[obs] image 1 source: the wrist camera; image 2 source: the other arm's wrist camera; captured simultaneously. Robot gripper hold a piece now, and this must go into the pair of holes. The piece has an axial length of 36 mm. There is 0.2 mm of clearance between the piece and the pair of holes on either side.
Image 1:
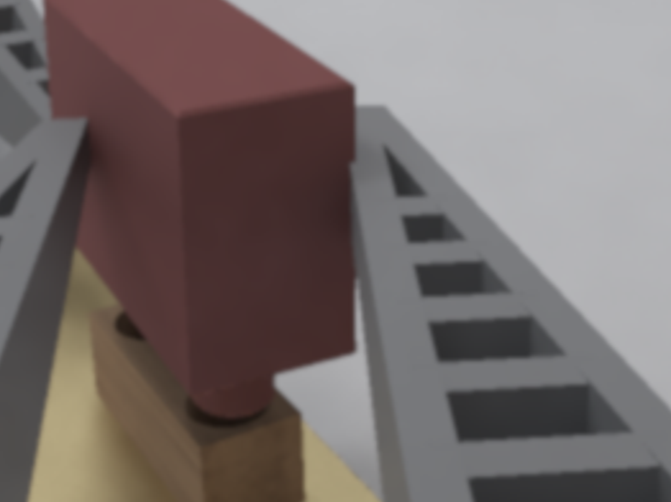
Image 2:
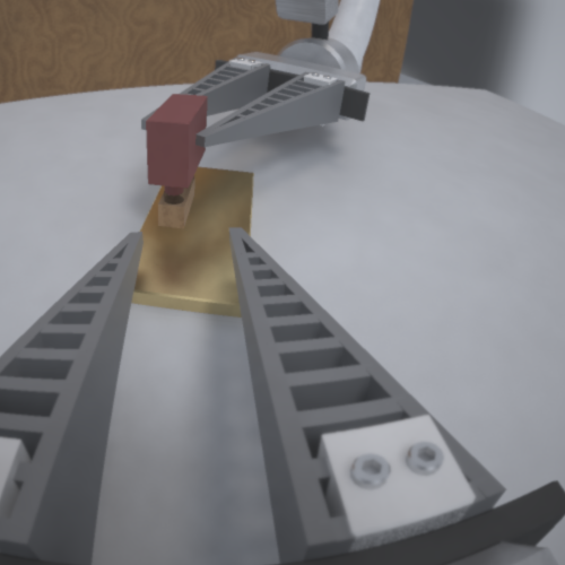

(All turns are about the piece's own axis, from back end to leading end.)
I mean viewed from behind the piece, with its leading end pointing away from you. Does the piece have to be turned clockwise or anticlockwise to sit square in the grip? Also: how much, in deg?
23.5° clockwise
